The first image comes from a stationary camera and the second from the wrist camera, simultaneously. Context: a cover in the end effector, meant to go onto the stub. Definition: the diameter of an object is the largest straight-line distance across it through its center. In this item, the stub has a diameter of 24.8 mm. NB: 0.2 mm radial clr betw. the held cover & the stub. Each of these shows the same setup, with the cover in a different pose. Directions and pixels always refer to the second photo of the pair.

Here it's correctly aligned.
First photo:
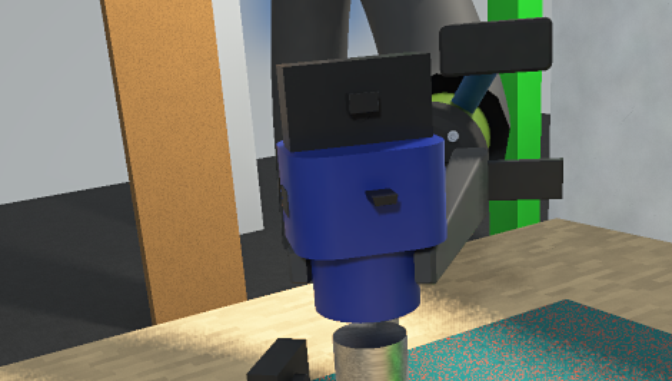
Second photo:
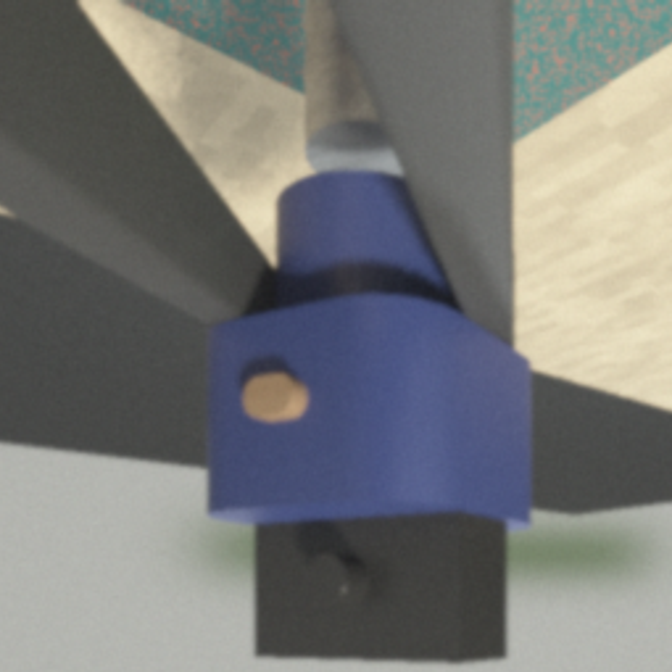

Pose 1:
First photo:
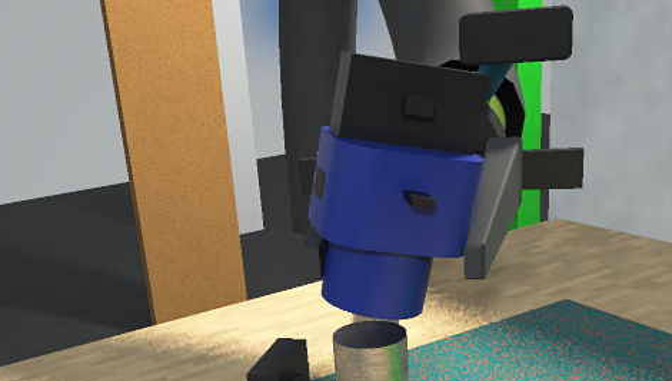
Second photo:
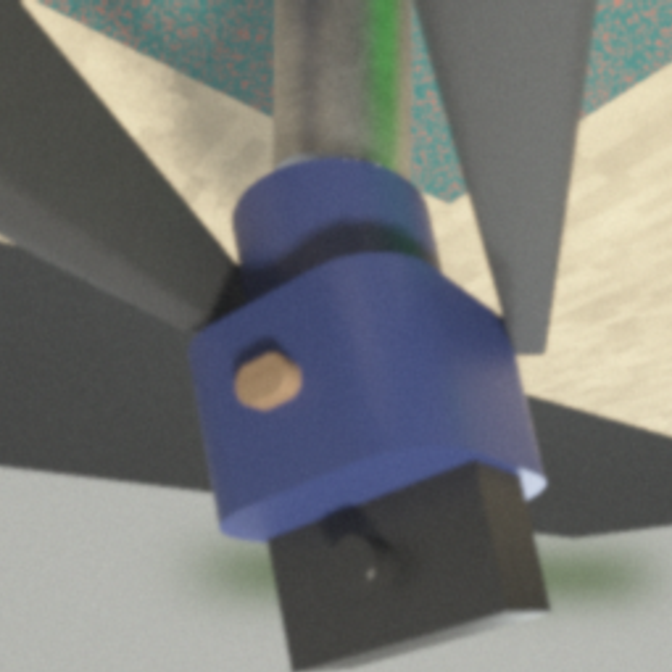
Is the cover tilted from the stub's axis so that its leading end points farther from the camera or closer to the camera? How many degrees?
8° farther

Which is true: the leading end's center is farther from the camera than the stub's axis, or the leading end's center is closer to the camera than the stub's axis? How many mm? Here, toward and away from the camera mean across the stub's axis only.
5.5 mm closer

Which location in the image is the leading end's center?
(334, 226)

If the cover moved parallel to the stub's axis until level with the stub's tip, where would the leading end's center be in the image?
(334, 174)

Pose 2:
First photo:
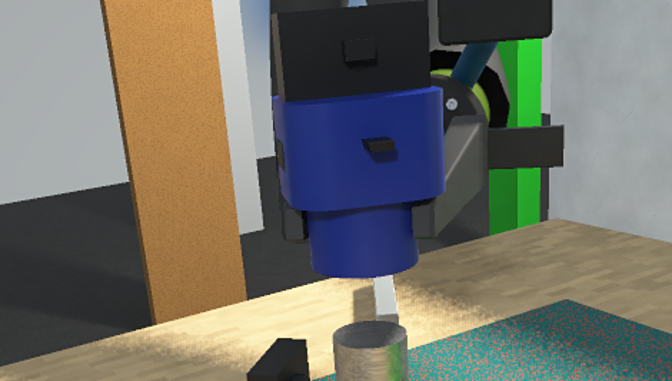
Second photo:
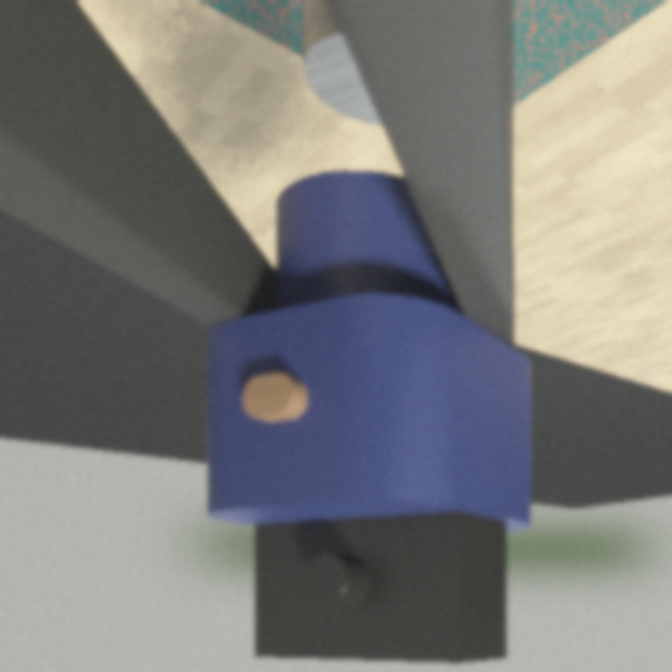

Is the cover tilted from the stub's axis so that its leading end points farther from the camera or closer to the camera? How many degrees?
0°

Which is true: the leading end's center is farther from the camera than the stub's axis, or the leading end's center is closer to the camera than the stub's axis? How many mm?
0.0 mm

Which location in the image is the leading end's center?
(378, 223)

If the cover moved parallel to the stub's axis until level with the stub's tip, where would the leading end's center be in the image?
(377, 83)

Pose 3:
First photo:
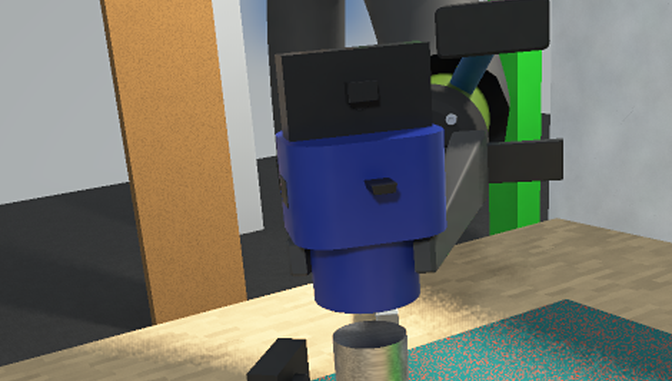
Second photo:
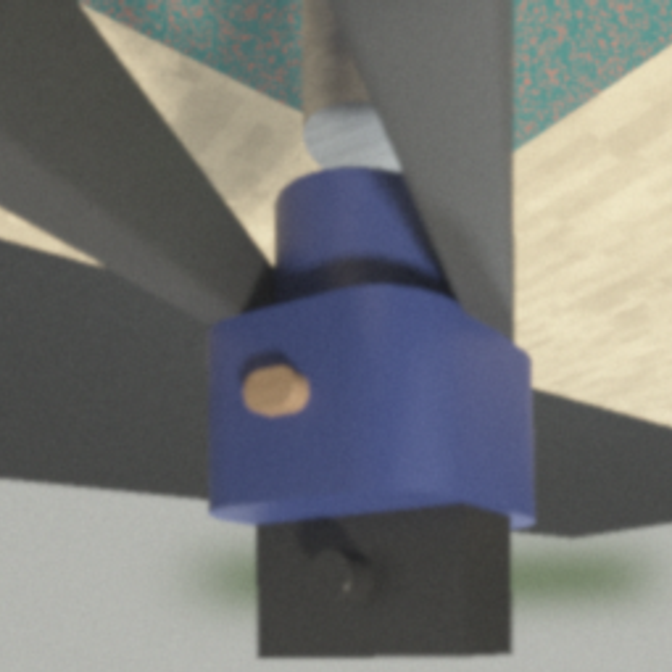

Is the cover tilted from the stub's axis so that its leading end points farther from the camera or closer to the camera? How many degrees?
0°

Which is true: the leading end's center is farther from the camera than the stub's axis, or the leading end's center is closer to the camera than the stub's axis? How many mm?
0.1 mm closer

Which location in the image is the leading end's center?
(377, 223)

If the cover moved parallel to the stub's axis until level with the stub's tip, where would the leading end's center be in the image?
(376, 148)

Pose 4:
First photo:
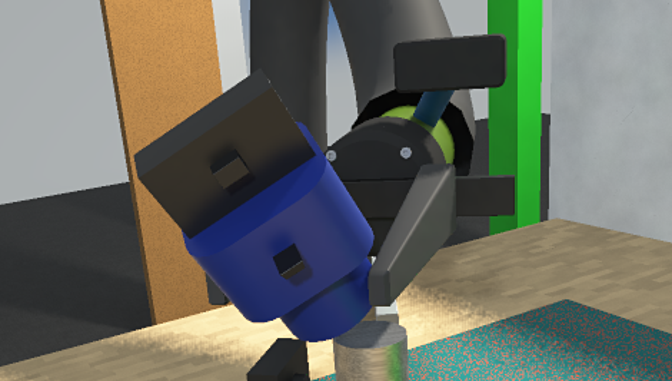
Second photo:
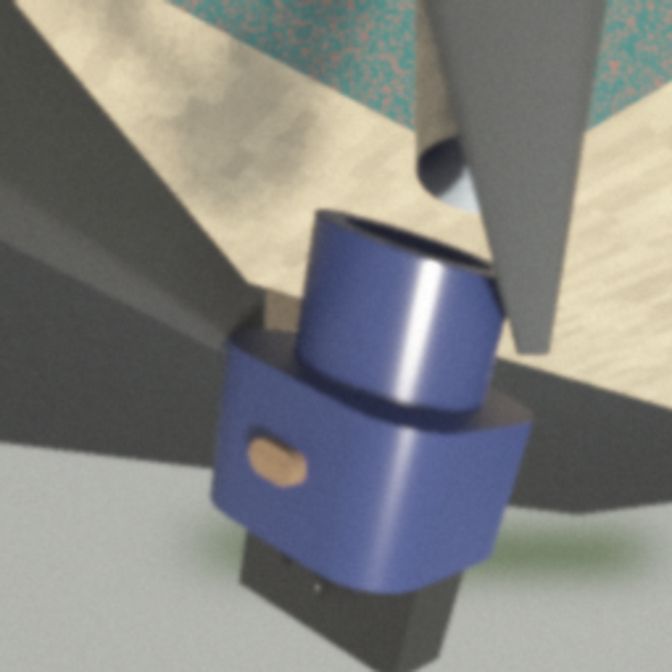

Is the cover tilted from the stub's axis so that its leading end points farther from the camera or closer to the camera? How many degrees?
30° closer

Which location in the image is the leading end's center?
(420, 243)

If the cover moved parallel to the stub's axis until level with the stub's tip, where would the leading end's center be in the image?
(420, 176)

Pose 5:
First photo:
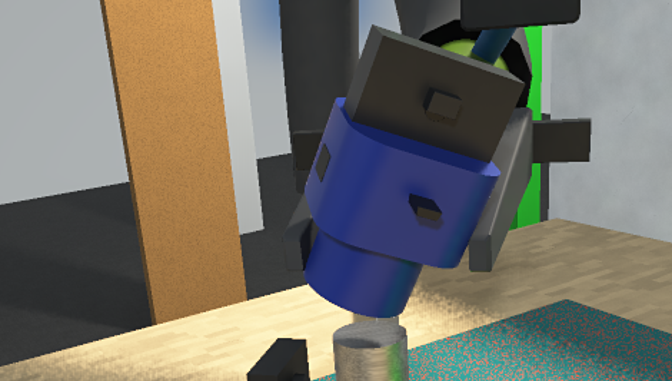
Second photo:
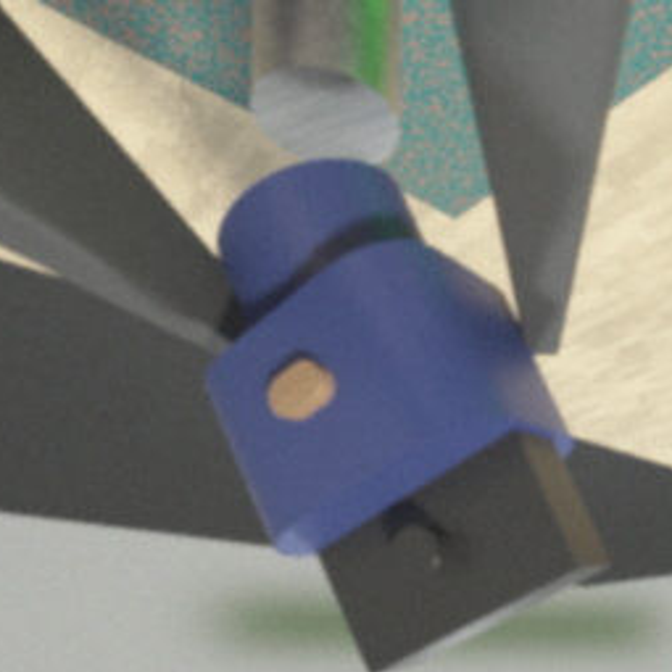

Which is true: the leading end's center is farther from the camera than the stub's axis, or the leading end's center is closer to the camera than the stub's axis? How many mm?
5.3 mm farther

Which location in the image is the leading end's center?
(314, 231)

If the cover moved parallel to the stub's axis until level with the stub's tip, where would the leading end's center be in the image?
(318, 140)
